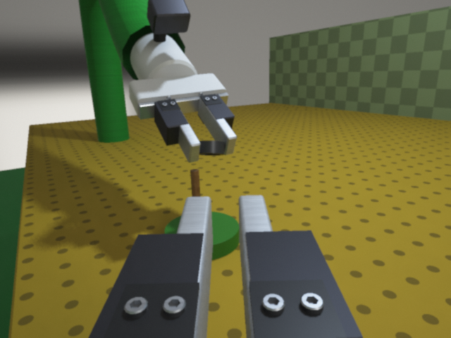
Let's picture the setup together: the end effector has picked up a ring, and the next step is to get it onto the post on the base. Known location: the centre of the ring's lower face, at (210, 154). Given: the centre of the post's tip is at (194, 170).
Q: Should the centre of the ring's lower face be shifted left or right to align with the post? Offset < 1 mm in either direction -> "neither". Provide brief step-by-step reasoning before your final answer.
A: Bottom at (210, 154), post at (194, 170)
Gap along the axis ≈ 15.3 mm
Pushed straight on, it lands at (210, 170)
Its miss has a component of 16.3 px right
Scale that way ≈ 1.09 px/mm
Offset = 16.3 / 1.09 = 15.0 mm
=> Left
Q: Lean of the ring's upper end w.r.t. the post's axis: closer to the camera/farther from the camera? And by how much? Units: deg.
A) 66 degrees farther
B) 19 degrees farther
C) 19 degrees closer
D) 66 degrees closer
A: B
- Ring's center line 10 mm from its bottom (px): (210, 143)
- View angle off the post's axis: 73 degrees
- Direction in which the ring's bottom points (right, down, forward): [-0.02, 1.00, -0.04]
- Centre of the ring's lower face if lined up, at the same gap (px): (193, 154)
